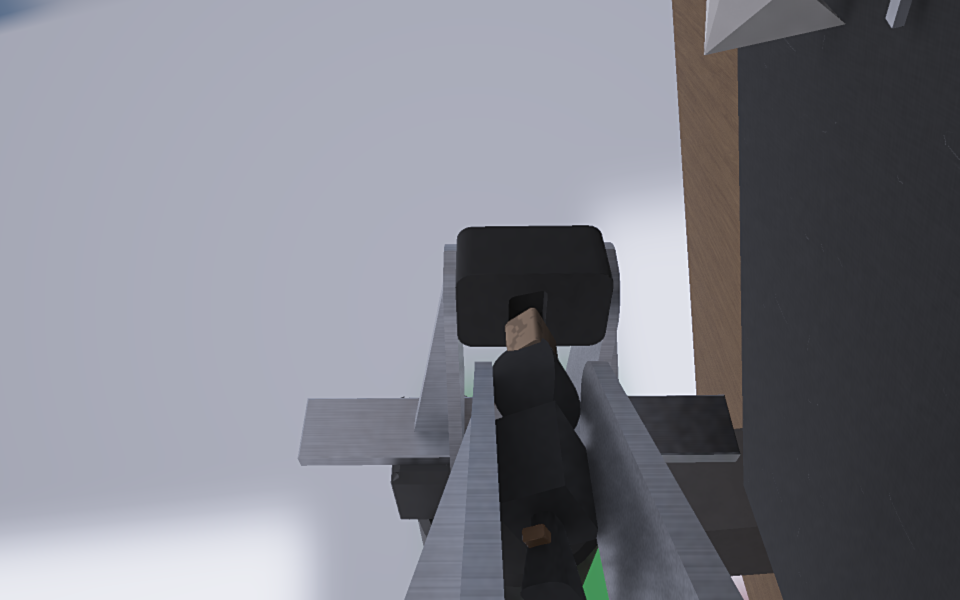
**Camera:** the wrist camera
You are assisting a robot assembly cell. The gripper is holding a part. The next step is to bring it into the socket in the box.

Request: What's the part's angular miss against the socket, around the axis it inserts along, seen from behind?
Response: 26 degrees counterclockwise
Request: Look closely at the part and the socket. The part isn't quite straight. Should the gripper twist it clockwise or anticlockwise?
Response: clockwise
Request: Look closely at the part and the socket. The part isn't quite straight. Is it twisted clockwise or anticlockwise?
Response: anticlockwise
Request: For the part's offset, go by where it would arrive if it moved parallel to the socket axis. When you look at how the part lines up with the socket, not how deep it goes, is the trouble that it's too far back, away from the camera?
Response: No
